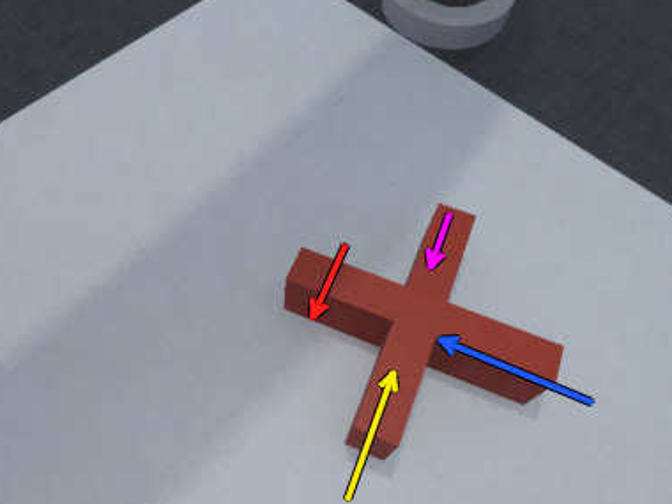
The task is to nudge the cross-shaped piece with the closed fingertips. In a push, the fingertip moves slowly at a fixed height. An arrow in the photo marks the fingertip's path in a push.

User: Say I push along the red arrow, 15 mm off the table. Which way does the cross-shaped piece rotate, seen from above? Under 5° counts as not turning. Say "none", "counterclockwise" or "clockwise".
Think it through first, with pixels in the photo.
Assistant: The push goes from (345, 246) to (313, 316).
In the photo, it goes mostly down.
The center of mass is at (412, 326).
The push's line passes left of the center of mass.
Pushing down, left of the center of mass, turns it counterclockwise.
Answer: counterclockwise
